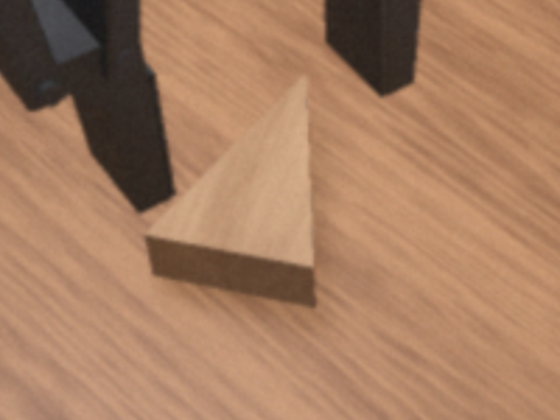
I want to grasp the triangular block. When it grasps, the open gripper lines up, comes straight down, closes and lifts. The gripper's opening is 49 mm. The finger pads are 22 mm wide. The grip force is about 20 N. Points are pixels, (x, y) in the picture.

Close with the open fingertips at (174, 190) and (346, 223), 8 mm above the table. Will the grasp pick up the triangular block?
Yes
